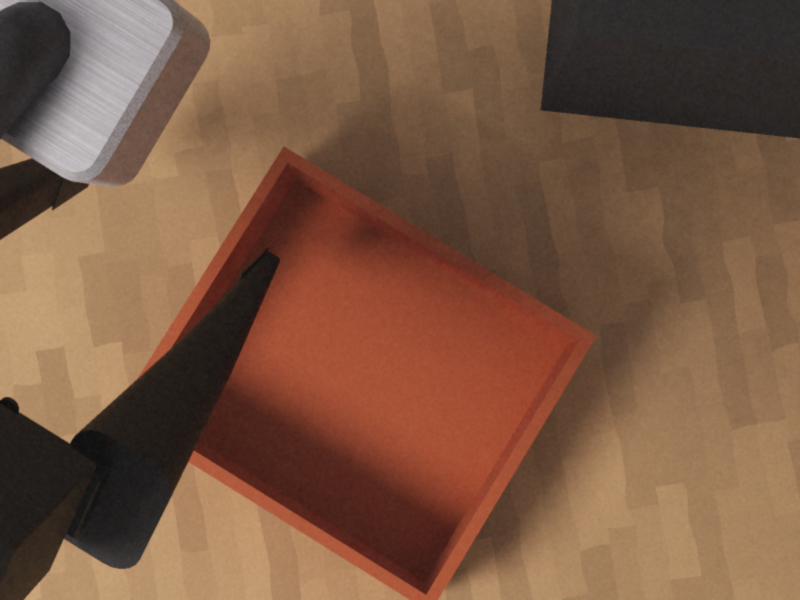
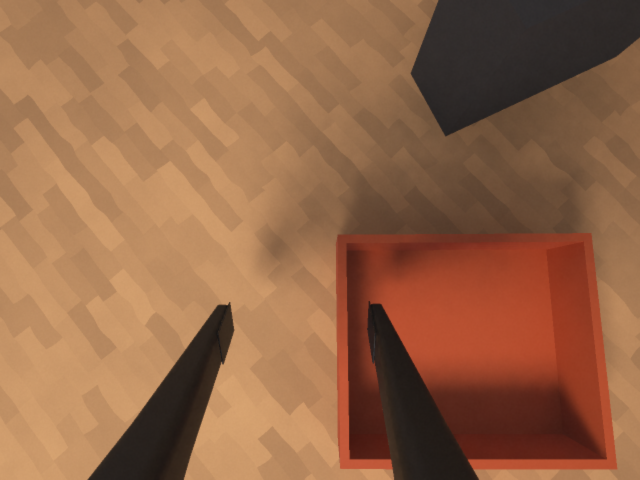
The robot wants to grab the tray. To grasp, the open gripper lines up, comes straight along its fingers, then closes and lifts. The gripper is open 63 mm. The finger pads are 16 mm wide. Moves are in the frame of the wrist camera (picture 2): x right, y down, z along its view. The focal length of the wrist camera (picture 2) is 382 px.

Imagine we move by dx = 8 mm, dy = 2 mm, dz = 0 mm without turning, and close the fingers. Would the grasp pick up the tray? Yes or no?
Yes

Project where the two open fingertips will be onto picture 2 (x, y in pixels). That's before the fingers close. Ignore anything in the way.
(249, 320) and (385, 320)
